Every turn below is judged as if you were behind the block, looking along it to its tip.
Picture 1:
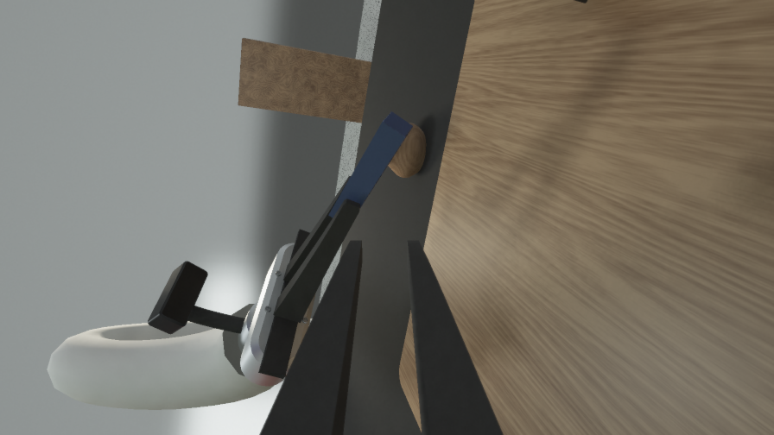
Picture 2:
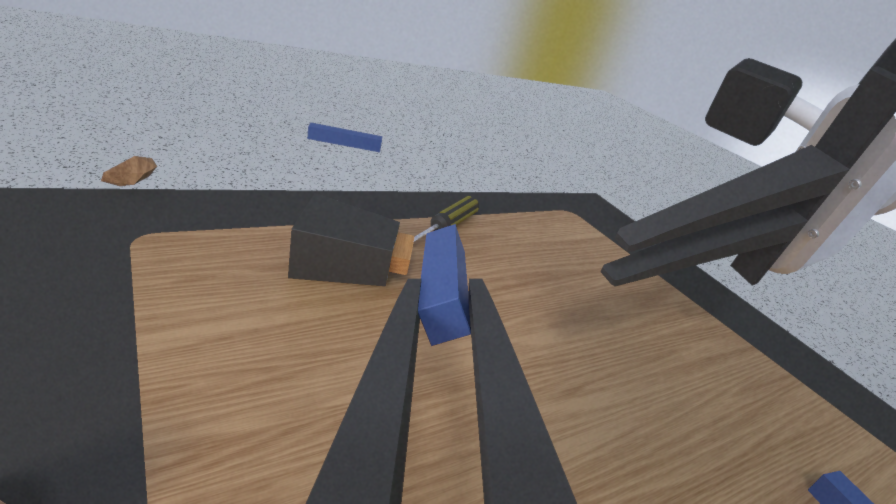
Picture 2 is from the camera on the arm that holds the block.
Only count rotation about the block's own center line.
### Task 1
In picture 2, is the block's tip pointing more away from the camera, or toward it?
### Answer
Away
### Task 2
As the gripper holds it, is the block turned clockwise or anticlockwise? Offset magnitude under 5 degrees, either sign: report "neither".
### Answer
Anticlockwise
